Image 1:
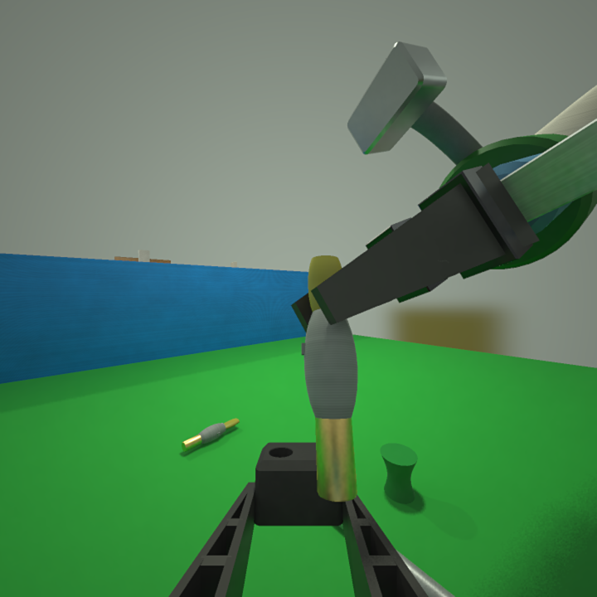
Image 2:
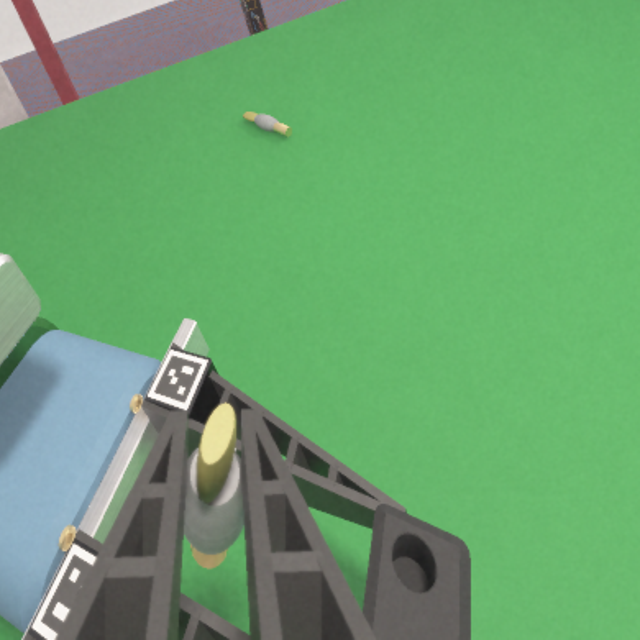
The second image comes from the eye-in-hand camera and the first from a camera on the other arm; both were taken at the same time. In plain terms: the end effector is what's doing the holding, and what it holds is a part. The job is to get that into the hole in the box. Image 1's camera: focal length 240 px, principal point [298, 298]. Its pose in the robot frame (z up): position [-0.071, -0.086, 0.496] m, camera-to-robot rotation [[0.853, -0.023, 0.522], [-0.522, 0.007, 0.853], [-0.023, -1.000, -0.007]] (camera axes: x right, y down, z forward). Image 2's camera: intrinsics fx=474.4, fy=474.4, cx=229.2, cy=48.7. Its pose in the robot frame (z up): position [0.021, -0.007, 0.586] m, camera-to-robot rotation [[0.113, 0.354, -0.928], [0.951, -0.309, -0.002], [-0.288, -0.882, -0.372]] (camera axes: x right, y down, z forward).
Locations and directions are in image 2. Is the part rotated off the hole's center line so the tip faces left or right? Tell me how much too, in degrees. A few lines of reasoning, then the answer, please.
Tip at [209, 540]
50 mm back along its center line: [216, 453]
If it were straight, that would be at [170, 431]
The difference has a component of 46.7 px right
At about 5.94 px/mm, that's 46.7 / 5.94 = 7.9 mm
Its back end leans asin(7.9 / 50) = 9° that way, so its tip points left
=> Left, 9°
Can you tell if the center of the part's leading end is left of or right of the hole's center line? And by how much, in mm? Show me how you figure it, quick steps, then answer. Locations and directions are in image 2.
Tip at [209, 540], hole at [413, 561]
Gap along the axis ≈ 7.9 mm
Pushed straight in, it lands at [214, 553]
Its miss has a component of 197.7 px left
Scale that way ≈ 4.49 px/mm
Offset = 197.7 / 4.49 = 44.0 mm
=> Left, 44.0 mm
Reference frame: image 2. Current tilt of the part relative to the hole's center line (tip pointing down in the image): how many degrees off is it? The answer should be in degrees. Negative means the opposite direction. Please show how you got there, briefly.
Tip at [209, 540]
50 mm back along its center line: [216, 453]
If it were straight, that would be at [170, 431]
The difference has a component of 22.4 px down in the image
At about 7.25 px/mm, that's 22.4 / 7.25 = 3.1 mm
Its back end leans asin(3.1 / 50) = 4° that way, so its tip points up in the image
=> -4
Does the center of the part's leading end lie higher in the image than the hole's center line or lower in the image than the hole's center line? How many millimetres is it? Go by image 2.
Higher, 2.6 mm
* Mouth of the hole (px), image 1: [281, 451]
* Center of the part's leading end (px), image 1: [337, 493]
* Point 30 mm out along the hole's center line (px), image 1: [282, 369]
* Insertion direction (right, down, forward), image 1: [0.00, 0.98, -0.20]
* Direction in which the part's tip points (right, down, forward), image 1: [0.01, 0.93, -0.36]
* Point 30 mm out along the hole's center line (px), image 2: [425, 506]
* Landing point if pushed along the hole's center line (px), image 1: [338, 536]
